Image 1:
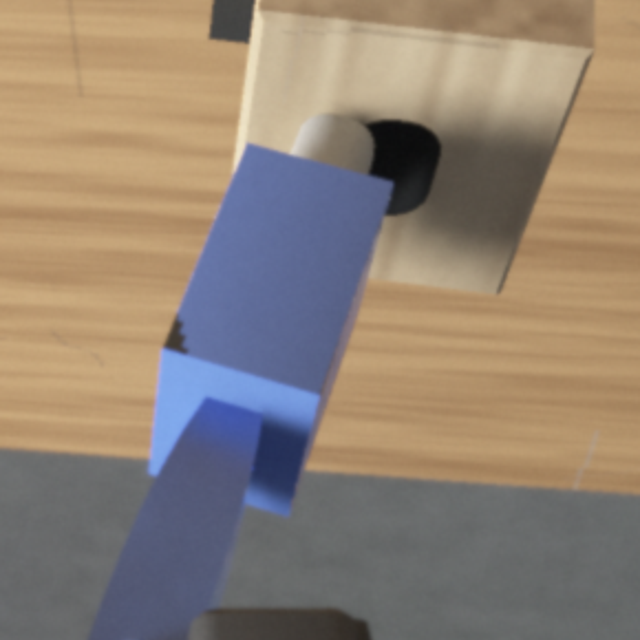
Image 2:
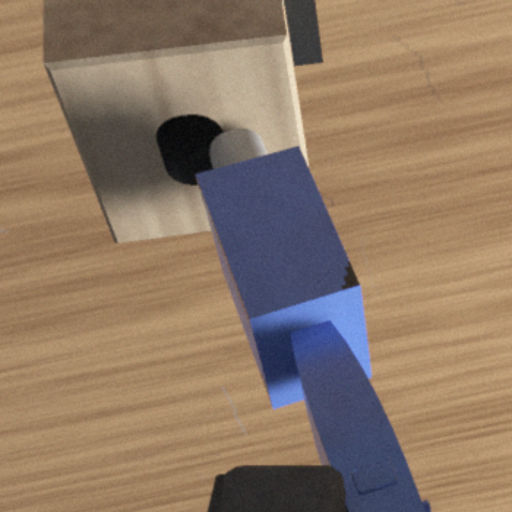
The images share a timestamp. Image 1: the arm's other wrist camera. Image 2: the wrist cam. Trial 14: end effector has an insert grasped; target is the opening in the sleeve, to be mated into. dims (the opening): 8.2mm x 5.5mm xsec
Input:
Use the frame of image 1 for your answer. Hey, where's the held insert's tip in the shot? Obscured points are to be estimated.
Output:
[333, 157]

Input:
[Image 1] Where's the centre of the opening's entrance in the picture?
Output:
[389, 169]

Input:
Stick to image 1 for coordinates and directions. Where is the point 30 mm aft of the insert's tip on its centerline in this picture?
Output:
[174, 580]

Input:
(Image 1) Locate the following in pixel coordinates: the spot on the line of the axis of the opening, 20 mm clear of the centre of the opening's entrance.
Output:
[368, 448]

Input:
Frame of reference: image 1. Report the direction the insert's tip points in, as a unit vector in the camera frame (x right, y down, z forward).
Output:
[0.34, -0.83, 0.44]

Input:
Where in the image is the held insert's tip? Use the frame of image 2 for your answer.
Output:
[238, 159]

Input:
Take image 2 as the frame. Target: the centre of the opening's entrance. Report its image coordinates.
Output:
[194, 151]

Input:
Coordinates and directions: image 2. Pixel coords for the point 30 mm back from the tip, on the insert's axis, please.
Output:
[354, 448]

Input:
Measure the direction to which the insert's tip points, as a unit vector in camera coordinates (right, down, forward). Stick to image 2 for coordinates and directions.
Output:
[-0.37, -0.80, 0.47]

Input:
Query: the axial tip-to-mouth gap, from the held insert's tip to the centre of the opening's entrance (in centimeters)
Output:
0.06 cm

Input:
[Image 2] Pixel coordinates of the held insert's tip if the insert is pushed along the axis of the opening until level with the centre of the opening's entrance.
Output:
[237, 154]

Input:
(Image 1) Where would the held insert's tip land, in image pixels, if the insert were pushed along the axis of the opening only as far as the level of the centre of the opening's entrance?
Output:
[334, 150]

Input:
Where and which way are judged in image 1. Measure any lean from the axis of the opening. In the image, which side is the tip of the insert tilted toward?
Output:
Right

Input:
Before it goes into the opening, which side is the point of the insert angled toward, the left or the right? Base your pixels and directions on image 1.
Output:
It's angled toward the right.

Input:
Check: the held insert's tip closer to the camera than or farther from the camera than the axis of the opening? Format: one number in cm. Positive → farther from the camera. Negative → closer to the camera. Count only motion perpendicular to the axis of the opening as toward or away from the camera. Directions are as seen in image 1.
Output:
-0.14

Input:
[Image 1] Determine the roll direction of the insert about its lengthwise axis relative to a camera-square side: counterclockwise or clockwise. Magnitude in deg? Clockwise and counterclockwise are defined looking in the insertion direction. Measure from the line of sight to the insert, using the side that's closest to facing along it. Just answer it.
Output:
counterclockwise, 6°

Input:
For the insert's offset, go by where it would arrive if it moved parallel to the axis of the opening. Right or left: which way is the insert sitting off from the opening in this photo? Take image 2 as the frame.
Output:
right

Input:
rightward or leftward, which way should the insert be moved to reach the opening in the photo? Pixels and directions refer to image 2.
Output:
leftward
